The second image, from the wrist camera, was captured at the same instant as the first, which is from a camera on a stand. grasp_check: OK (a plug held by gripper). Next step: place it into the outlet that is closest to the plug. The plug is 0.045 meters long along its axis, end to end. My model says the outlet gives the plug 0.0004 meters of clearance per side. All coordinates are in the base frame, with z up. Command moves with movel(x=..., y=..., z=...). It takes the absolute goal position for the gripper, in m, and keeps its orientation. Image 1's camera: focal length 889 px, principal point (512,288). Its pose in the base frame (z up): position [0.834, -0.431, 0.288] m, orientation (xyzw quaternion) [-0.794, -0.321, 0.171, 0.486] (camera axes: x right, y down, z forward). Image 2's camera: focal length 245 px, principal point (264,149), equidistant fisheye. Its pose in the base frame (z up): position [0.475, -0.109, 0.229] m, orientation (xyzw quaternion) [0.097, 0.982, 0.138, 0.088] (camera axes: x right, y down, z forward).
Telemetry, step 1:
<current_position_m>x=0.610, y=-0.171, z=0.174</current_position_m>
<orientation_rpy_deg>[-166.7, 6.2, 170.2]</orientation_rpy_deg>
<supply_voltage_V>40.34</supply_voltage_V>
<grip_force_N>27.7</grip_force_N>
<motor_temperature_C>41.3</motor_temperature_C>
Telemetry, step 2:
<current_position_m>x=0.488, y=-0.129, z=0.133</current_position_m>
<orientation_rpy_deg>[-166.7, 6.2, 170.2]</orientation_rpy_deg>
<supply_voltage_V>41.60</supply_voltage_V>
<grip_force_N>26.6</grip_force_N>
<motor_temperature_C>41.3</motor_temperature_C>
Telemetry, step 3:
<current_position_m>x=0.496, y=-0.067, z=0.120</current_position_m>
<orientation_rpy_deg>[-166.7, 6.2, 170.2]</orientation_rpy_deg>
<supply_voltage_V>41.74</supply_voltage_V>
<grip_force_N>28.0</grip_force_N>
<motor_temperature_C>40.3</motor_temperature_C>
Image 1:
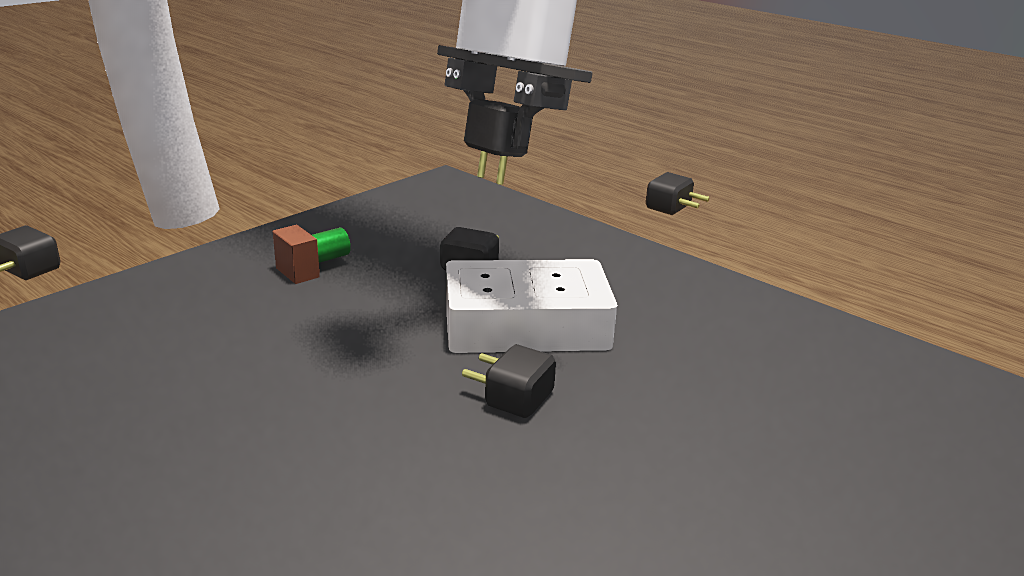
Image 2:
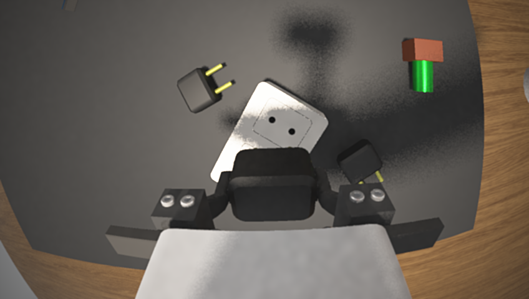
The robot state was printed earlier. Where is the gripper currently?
x=0.496, y=-0.067, z=0.120
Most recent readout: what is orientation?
[-166.7, 6.2, 170.2]
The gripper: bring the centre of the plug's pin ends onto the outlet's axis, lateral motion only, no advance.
movel(x=0.496, y=-0.067, z=0.120)
